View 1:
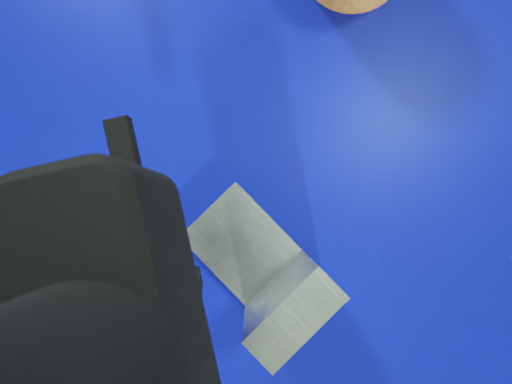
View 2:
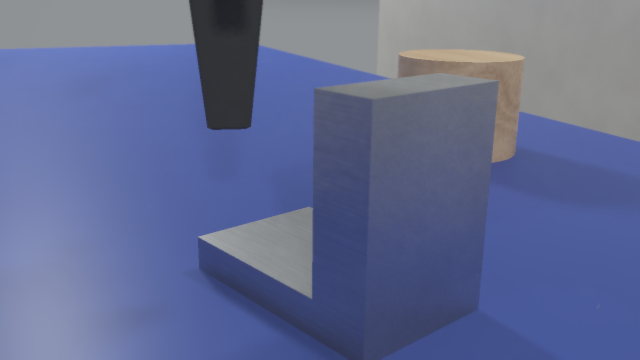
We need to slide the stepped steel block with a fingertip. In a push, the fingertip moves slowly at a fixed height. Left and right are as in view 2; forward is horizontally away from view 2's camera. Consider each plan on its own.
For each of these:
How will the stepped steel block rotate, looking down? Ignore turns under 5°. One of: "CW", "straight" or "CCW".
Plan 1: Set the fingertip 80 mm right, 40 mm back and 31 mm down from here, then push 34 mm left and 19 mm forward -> CW
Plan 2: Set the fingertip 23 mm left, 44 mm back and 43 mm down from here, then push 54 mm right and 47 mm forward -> CW
